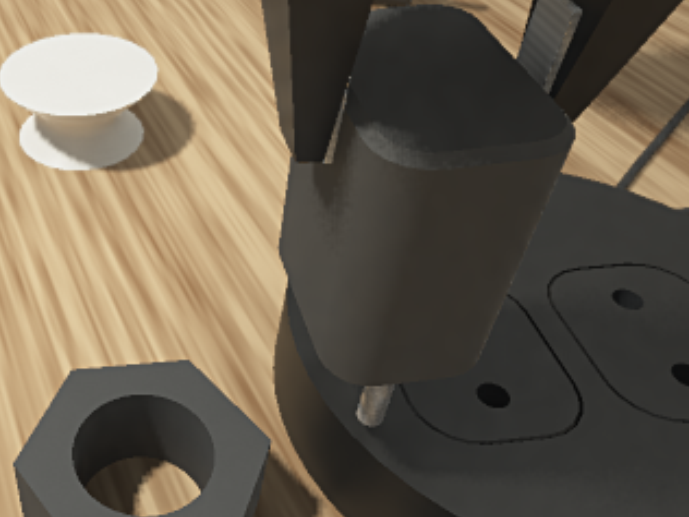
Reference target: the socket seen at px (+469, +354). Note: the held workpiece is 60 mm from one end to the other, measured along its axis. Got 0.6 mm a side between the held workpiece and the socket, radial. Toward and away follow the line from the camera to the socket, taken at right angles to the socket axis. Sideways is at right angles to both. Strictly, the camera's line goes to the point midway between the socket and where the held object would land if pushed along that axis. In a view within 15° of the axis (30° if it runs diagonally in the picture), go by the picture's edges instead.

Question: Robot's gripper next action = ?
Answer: Shift the held workpiece 17.4 mm right and 17.6 mm away from the camera. Then slide it straight in.

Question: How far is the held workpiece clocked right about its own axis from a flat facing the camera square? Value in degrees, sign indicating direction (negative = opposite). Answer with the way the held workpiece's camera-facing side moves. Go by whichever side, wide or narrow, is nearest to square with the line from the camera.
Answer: +29.2

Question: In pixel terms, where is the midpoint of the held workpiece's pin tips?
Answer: [351, 372]

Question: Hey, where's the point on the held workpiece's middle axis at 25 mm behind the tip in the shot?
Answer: [377, 272]

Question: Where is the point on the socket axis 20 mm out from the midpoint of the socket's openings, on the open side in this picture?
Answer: [505, 276]

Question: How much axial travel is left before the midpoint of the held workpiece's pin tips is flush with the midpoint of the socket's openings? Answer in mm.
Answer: 3.4 mm

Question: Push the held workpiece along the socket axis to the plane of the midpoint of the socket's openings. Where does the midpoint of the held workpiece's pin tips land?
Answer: [347, 384]

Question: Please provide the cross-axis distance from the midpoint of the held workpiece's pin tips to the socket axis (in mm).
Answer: 24.7

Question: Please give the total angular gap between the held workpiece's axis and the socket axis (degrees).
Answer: 2.0
